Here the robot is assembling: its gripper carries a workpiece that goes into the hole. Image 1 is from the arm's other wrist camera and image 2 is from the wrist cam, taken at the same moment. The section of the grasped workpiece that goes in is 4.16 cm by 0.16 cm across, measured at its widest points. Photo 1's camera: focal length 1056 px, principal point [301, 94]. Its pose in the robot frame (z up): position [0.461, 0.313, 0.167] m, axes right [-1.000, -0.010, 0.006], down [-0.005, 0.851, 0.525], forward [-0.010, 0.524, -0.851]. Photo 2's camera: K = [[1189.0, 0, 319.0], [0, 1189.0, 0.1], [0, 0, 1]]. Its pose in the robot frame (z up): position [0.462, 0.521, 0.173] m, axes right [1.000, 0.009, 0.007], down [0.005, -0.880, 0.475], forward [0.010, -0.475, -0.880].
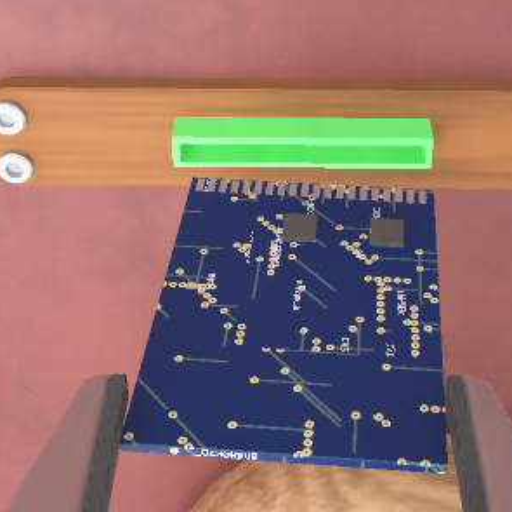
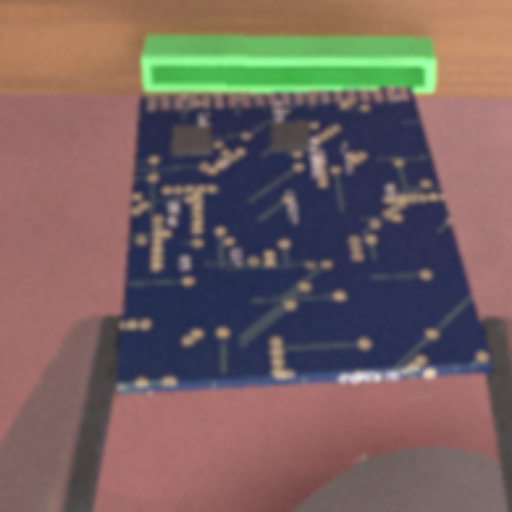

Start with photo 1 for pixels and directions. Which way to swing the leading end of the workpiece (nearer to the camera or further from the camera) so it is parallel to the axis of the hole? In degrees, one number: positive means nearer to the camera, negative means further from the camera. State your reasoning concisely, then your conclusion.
Leading end at [312, 186]
50 mm back along its center line: [287, 411]
If it were straight, that would be at [318, 413]
The difference has a component of 1.3 px nearer to the camera
At about 5.25 px/mm, that's 1.3 / 5.25 = 0.2 mm
Its rear end leans asin(0.2 / 50) = 0° that way
Answer: 0

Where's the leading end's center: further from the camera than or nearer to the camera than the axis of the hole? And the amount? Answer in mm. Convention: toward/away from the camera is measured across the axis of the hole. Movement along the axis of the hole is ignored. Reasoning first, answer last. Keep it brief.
Photo 1: leading end at [312, 186], hole at [302, 154]
Photo 2: leading end at [277, 94], hole at [288, 75]
Let g be the gap along the axis, d the offset away from photo 1's camera, and s the offset to the right in photo 1
s ≈ 1.7 mm
In photo 1 it looks 5.6 mm out along the axis: 0.57 g + 0.82 d - 0.01 s = 5.6
In photo 2 it looks 2.9 mm out along the axis: 0.53 g - 0.85 d + 0.05 s = 2.9
Solving: g = 7.7 mm, d = 1.5 mm
Answer: further, 1.5 mm

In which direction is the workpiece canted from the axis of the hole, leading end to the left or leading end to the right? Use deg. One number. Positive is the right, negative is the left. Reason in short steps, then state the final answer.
Leading end at [312, 186]
50 mm back along its center line: [287, 411]
If it were straight, that would be at [318, 413]
The difference has a component of 30.7 px to the left
At about 7.54 px/mm, that's 30.7 / 7.54 = 4.1 mm
Its rear end leans asin(4.1 / 50) = 5° that way, so its leading end points to the right
Answer: +5
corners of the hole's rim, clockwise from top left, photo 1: [178, 144], [426, 145], [424, 164], [179, 162]
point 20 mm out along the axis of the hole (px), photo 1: [303, 224]
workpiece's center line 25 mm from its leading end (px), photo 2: [287, 196]
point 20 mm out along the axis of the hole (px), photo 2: [286, 149]
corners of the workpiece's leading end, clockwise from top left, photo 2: [140, 95], [410, 85], [410, 94], [141, 104]
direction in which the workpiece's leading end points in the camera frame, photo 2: [-0.09, -0.48, 0.87]
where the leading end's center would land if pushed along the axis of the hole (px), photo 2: [278, 68]
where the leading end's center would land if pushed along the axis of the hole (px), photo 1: [312, 160]
